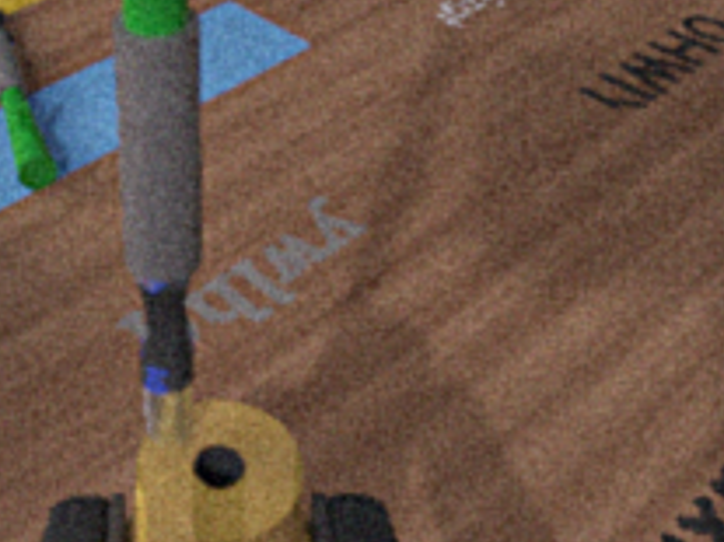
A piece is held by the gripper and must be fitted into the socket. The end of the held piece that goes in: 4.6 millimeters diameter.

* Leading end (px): (169, 428)
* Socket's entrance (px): (219, 466)
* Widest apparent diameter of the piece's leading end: 46 px
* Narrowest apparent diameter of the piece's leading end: 36 px
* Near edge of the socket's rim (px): (219, 489)
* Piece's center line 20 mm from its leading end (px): (164, 275)
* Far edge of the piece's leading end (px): (169, 411)
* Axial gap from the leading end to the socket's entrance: 2 mm
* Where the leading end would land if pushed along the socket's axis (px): (169, 440)
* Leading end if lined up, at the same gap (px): (219, 455)

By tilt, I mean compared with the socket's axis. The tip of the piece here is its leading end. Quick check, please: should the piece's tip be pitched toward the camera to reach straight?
No

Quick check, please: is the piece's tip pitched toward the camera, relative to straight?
Yes

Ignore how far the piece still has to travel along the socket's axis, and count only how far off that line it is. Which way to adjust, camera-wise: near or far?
Near.

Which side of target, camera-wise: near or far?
Far.
